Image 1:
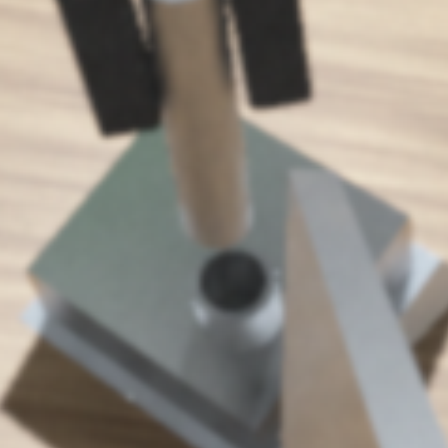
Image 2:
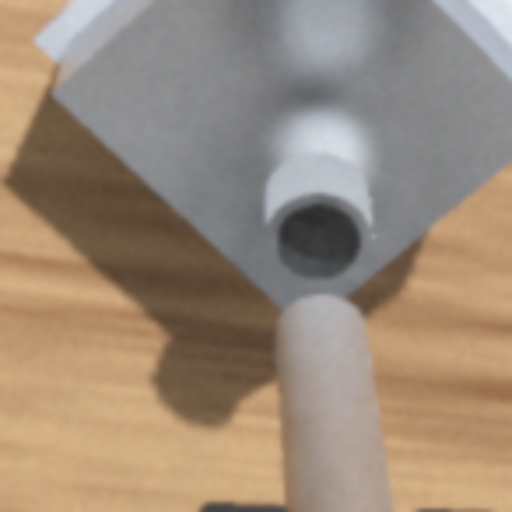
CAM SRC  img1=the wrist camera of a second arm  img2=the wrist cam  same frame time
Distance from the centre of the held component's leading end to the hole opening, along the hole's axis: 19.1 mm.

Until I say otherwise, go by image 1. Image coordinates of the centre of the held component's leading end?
(216, 216)

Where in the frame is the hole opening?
(232, 280)

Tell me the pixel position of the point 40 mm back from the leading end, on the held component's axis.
(190, 46)

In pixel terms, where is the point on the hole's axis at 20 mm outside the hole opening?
(216, 213)

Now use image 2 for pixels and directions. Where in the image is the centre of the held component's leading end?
(320, 335)

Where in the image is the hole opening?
(318, 242)

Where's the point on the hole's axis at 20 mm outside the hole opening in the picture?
(321, 340)

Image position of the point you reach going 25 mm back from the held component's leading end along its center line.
(337, 492)

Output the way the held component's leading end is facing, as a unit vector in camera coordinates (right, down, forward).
[-0.02, -0.37, 0.93]

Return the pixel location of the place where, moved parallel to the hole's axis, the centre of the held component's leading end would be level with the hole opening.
(318, 241)

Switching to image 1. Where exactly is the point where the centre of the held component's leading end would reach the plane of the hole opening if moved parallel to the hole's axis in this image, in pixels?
(232, 280)

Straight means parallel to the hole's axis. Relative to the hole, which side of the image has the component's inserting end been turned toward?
Left

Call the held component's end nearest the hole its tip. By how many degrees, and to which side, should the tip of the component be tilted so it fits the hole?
2° to the right

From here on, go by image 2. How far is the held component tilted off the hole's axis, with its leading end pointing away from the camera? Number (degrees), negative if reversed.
0

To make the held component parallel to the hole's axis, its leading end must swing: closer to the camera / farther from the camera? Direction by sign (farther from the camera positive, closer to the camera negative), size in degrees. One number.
0
